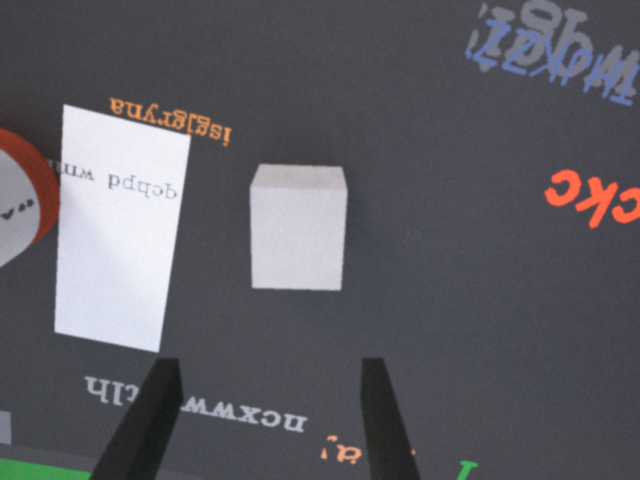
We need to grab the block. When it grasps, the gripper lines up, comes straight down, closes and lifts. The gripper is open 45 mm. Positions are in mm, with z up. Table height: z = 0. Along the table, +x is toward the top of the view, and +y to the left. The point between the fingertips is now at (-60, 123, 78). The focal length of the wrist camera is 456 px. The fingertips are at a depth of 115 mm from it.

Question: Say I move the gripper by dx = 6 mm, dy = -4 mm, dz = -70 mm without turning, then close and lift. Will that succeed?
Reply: Yes

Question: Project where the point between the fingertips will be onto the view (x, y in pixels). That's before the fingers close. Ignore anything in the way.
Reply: (296, 245)

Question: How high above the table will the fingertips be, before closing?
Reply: 8 mm
